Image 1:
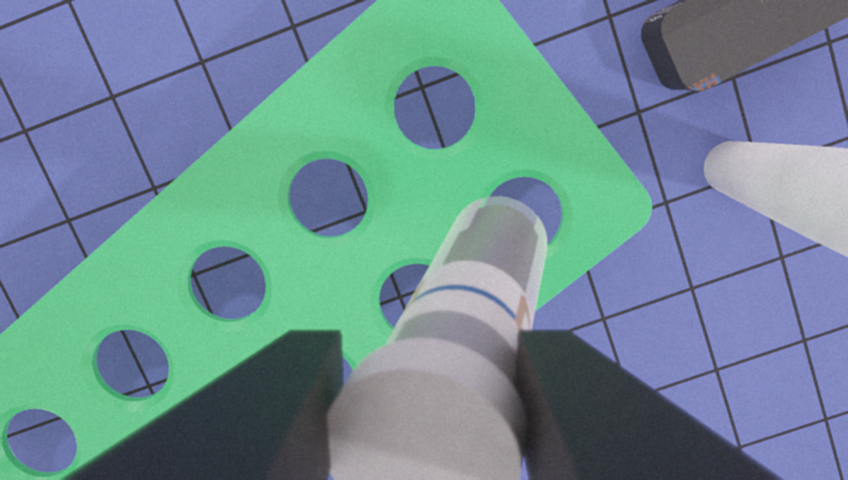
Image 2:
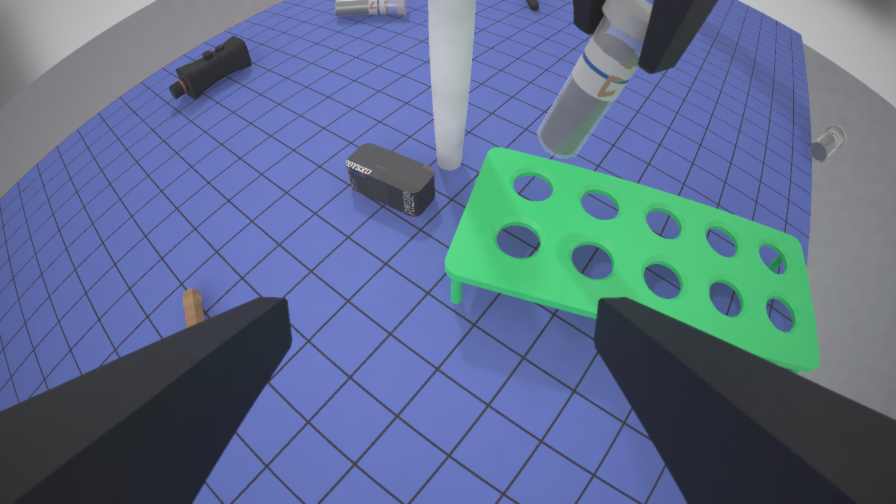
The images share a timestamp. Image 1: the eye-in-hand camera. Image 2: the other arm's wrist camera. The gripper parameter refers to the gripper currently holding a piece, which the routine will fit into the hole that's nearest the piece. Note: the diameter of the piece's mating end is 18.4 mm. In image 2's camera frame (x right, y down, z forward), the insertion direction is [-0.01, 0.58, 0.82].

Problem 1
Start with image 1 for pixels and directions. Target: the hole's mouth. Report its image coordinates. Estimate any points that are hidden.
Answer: (524, 218)
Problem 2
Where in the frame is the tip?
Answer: (499, 240)
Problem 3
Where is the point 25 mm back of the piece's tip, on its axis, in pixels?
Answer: (478, 296)
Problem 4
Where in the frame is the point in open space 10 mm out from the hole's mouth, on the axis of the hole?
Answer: (529, 226)
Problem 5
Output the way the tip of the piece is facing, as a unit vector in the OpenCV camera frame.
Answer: [0.21, -0.37, 0.91]
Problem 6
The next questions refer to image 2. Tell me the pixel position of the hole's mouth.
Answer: (533, 183)
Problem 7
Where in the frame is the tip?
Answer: (556, 142)
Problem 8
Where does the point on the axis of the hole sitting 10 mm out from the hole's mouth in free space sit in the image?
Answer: (537, 168)
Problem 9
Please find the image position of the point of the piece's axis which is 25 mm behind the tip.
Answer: (585, 98)
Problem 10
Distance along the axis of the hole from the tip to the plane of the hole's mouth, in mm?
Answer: 32.0 mm
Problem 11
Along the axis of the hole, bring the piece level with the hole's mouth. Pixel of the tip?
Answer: (543, 196)
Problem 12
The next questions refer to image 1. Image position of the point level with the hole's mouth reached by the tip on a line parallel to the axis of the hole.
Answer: (488, 212)
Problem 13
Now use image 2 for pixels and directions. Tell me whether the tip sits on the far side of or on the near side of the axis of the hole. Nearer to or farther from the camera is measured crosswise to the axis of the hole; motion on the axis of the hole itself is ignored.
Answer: Near side
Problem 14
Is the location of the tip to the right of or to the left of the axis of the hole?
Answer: Right
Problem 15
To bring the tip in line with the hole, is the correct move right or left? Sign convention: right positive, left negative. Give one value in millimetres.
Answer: -5.6
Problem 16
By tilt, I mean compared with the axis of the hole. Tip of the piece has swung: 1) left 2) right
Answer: 1
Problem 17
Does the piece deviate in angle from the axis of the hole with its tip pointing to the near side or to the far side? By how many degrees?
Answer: 1° to the far side
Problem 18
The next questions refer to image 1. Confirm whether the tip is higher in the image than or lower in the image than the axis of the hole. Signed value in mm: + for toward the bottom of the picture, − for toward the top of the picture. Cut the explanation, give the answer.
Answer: -1.4
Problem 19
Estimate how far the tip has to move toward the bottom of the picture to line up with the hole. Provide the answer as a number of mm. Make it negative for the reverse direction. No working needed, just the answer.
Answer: 1.4
